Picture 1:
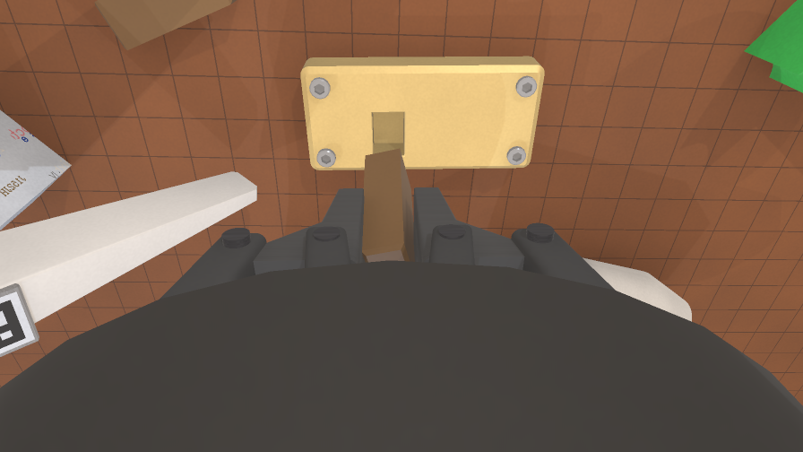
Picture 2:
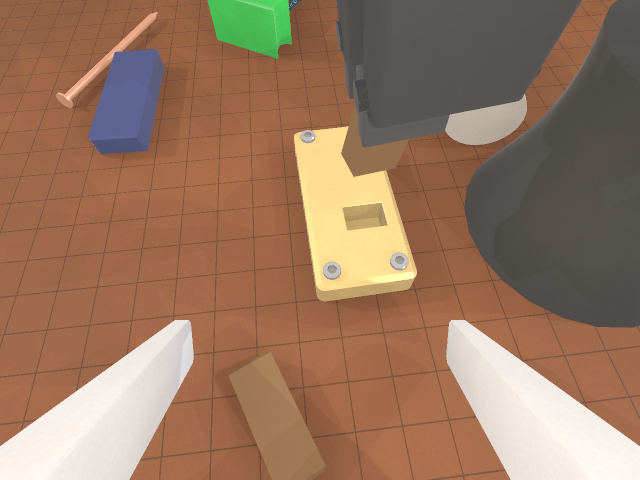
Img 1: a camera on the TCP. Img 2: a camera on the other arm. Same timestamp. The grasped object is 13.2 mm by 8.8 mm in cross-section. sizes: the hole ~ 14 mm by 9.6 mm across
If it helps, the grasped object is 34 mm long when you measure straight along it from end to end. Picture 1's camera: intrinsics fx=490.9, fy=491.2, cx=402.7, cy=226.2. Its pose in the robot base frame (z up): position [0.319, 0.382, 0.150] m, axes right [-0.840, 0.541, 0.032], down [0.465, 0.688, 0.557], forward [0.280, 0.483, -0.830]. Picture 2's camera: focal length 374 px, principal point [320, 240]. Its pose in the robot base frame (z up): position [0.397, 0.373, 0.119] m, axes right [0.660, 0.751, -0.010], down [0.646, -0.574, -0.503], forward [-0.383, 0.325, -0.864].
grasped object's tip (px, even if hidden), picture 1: [388, 170]
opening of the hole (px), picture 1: [388, 134]
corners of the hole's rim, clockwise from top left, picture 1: [371, 112], [404, 112], [404, 155], [373, 156]
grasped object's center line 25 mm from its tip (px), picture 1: [389, 240]
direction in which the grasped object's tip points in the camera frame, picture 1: [-0.03, -0.69, 0.73]
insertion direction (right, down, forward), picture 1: [-0.03, -0.56, 0.83]
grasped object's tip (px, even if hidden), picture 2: [367, 163]
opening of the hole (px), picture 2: [364, 215]
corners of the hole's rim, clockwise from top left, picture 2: [342, 207], [381, 202], [388, 224], [347, 230]
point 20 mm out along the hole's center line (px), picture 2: [371, 178]
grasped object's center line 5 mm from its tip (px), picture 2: [372, 150]
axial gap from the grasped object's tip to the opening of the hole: 27.3 mm
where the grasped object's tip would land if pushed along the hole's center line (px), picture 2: [359, 216]
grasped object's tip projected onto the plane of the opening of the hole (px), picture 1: [388, 128]
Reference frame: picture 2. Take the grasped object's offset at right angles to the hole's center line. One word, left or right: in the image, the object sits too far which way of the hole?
left
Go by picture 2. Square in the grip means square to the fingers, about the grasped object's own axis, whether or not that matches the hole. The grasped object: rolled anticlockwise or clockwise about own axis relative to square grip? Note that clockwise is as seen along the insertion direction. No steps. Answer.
anticlockwise
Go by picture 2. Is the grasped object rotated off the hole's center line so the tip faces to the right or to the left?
left
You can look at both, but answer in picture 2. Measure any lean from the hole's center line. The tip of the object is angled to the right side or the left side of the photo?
It is angled to the left side.
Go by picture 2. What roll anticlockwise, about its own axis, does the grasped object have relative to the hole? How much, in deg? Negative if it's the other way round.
13
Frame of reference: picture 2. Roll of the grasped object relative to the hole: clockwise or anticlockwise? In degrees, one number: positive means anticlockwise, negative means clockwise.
13
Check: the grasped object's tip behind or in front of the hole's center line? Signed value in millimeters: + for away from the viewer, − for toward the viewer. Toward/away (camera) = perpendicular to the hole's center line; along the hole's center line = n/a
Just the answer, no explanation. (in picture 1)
-1.9
